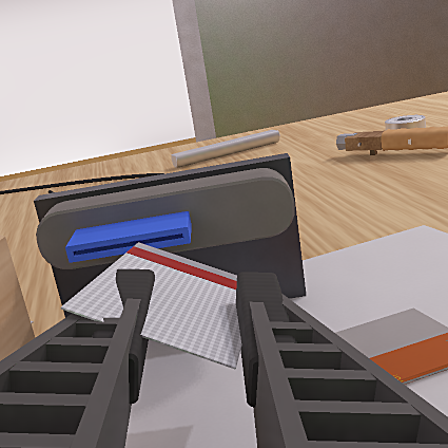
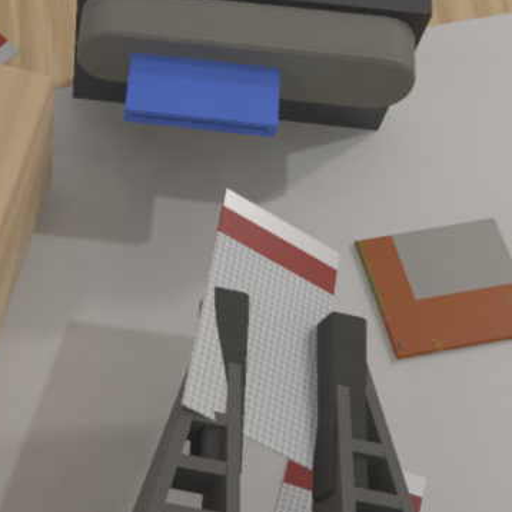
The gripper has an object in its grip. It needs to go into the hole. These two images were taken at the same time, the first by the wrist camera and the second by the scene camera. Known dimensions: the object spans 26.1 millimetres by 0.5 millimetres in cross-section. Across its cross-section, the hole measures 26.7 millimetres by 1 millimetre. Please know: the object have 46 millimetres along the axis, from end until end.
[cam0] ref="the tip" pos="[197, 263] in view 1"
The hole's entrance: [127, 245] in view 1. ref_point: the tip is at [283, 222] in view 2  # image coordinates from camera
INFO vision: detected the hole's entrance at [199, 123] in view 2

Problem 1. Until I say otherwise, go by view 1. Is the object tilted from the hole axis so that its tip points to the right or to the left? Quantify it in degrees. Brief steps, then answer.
Tip at [197, 263]
30 mm back along its center line: [169, 305]
If it were straight, that would be at [196, 325]
The difference has a component of 29.9 px to the left
At about 6.07 px/mm, that's 29.9 / 6.07 = 4.9 mm
Its back end leans asin(4.9 / 30) = 9° that way, so its tip points to the right
=> Right, 9°
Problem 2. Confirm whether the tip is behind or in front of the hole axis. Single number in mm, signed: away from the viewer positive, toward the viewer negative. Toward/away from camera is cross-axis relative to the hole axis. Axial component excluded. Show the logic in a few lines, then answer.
View 1: tip at [197, 263], hole at [127, 245]
View 2: tip at [283, 222], hole at [199, 123]
Let g be the gap along the axis, d the offset away from view 1's camera, and s the offset to the right in view 1
s ≈ 15.8 mm
In view 1 it looks -1.0 mm out along the axis: 0.33 g + 0.93 d - 0.14 s = -1.0
In view 2 it looks 17.3 mm out along the axis: 0.82 g + 0.52 d + 0.25 s = 17.3
Solving: g = 19.9 mm, d = -5.8 mm
=> -5.8
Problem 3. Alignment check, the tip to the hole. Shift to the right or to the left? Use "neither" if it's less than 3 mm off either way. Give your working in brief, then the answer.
Tip at [197, 263], hole at [127, 245]
Gap along the axis ≈ 20.1 mm
Pushed straight in, it lands at [197, 234]
Its miss has a component of 66.9 px to the right
Scale that way ≈ 4.22 px/mm
Offset = 66.9 / 4.22 = 15.9 mm
=> Left
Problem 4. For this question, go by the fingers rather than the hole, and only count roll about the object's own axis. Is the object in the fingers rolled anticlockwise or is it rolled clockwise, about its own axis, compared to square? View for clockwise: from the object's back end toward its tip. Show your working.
Across its tip, its midline runs from [141, 244] to [254, 282]
Square in the fingers, that would run from [138, 259] to [257, 266]
So it's rolled about 15° clockwise
=> Clockwise
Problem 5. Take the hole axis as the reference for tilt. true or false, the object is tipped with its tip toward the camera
false
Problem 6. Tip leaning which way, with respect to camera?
Away from the camera.
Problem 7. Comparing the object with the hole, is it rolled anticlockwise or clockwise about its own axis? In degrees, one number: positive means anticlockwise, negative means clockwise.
-26
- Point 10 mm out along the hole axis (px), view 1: [123, 259]
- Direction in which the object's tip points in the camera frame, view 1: [0.15, -0.26, 0.95]
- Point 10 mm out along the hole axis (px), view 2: [196, 166]
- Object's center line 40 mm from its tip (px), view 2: [252, 405]
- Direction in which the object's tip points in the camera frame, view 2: [0.25, -0.78, 0.57]
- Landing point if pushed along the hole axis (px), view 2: [286, 133]
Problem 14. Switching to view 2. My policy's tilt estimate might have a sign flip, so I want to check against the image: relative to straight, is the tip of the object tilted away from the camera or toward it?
The tip is tilted away from the camera.
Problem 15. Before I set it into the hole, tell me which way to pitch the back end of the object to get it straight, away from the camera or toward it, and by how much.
Away from the camera by 9°
